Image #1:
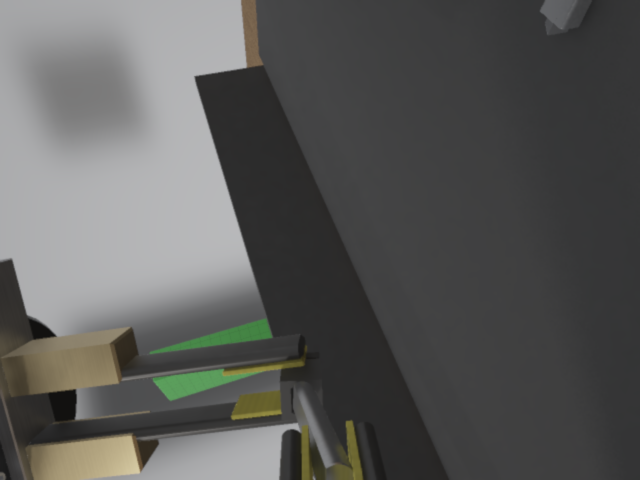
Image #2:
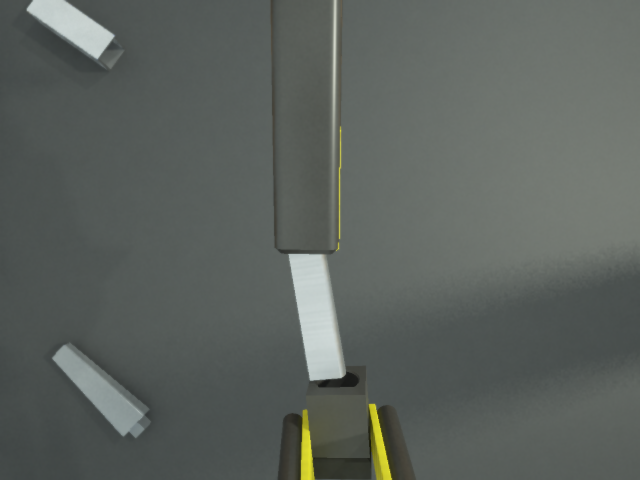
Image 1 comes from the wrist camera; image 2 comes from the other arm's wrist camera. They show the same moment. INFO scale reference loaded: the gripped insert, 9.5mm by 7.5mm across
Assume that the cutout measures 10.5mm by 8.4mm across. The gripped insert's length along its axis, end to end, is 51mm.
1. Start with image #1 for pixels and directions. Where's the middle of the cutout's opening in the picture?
[301, 400]
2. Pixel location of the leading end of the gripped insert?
[301, 395]
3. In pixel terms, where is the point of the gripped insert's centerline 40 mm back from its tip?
[326, 458]
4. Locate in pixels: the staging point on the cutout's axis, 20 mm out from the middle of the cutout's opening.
[301, 435]
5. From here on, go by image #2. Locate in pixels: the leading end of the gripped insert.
[327, 376]
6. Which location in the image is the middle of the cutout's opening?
[337, 379]
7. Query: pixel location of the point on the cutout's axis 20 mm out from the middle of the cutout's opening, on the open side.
[331, 304]
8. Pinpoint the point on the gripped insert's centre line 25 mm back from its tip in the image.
[311, 278]
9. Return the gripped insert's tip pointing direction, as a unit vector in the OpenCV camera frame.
[0.17, 0.99, 0.02]
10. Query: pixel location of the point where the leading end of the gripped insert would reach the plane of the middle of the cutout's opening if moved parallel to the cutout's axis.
[328, 380]
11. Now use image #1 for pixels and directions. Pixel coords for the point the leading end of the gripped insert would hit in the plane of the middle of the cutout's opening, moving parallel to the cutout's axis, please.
[301, 393]
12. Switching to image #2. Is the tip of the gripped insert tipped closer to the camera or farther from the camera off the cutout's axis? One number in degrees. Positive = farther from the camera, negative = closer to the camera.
-10
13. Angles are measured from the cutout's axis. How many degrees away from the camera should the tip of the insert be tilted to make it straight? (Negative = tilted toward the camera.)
10°
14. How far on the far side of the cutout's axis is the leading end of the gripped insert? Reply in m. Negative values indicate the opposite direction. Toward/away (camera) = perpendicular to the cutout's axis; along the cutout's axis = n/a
0.000
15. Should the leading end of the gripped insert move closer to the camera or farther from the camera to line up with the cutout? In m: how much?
0.000 m
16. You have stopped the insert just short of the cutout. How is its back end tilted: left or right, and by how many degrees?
Left, 5°
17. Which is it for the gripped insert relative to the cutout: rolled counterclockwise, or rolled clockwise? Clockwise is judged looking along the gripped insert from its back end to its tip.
Clockwise
